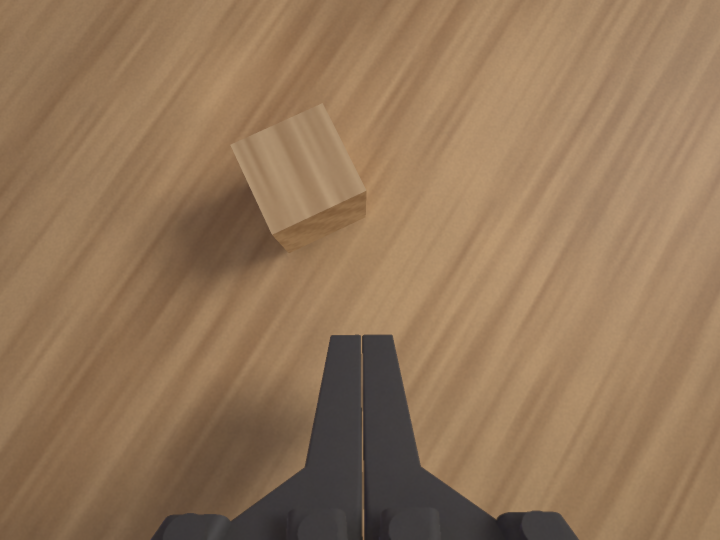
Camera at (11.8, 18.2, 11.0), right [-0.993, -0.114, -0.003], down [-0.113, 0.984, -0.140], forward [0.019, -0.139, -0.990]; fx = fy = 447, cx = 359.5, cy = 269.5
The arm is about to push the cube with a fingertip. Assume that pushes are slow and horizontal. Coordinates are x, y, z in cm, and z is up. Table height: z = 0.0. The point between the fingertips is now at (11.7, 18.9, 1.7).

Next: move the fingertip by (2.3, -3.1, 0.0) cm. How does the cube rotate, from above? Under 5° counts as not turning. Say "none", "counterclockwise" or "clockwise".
clockwise
